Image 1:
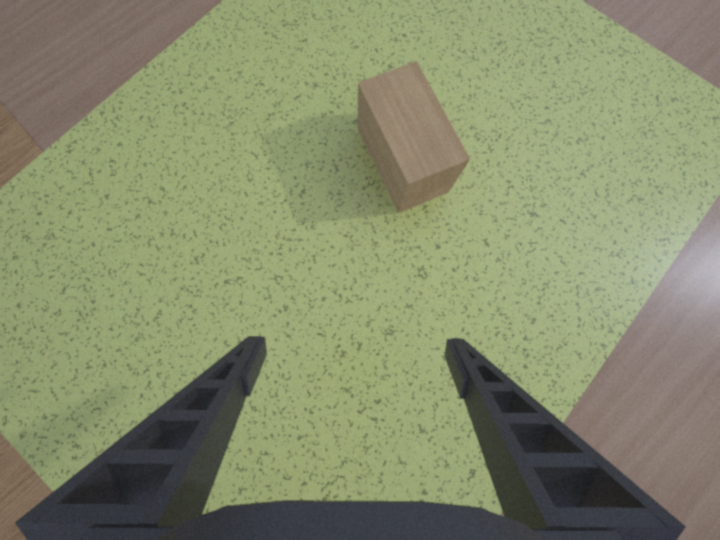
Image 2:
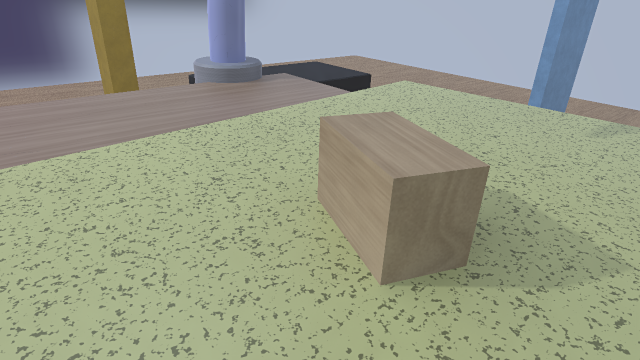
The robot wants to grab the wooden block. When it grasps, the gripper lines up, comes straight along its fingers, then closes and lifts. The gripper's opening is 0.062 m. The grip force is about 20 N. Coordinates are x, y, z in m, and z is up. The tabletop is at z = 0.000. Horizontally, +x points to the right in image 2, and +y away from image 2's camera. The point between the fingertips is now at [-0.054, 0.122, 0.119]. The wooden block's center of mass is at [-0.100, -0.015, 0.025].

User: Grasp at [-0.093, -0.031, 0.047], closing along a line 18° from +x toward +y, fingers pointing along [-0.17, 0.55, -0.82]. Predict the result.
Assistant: It's held firmly, and lifts cleanly.
